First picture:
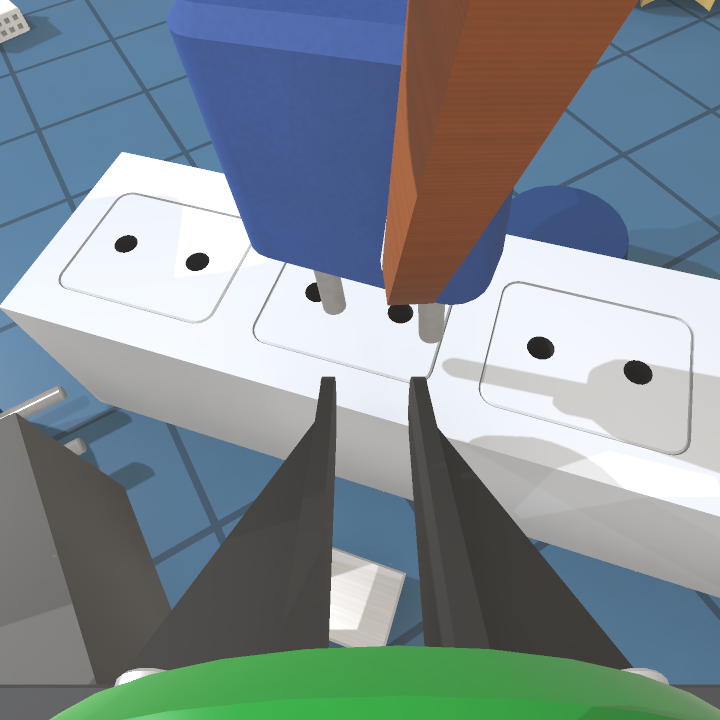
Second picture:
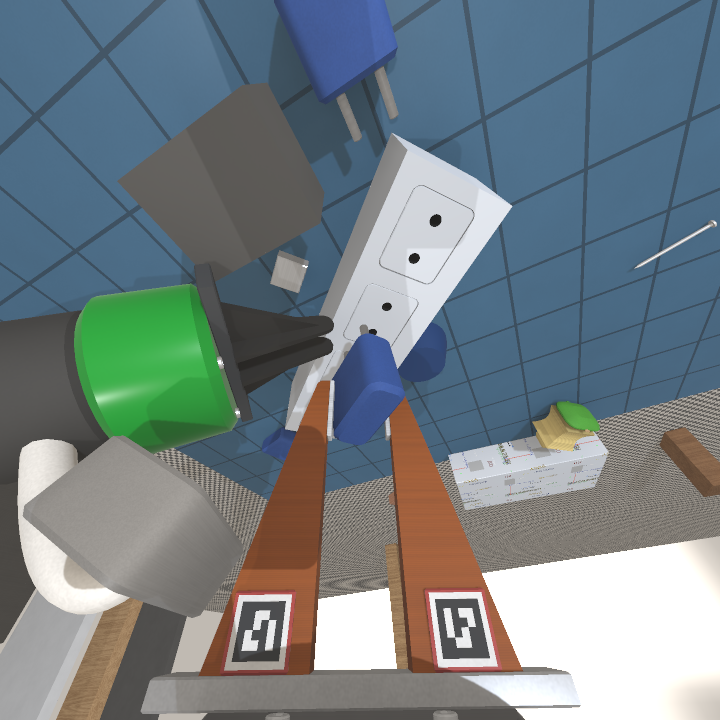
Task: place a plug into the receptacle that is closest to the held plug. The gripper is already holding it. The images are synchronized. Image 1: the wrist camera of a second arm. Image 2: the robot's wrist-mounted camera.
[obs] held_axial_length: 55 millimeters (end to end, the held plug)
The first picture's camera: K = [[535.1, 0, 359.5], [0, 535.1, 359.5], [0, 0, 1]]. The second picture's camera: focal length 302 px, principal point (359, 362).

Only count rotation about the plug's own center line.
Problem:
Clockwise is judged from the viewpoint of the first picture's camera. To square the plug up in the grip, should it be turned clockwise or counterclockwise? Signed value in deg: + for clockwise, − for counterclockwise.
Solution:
-28
